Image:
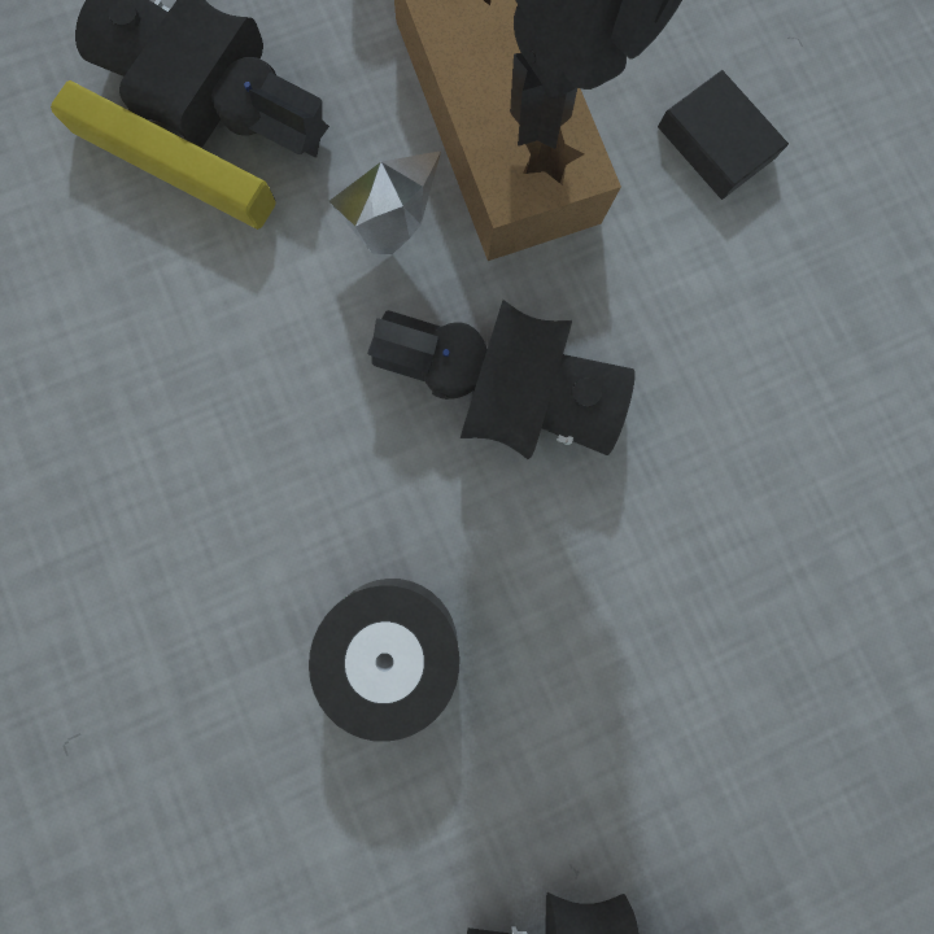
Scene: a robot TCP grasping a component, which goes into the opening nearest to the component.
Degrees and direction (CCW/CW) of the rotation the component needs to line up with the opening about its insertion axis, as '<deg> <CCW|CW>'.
9 CW

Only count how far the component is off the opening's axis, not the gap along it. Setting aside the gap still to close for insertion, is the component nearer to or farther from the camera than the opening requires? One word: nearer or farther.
farther

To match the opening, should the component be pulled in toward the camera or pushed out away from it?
Pulled in

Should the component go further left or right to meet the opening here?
right

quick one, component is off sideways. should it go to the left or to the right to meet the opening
to the right

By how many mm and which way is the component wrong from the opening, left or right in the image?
5.6 mm left

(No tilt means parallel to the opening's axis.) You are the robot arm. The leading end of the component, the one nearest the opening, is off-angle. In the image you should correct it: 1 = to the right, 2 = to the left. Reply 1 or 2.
2
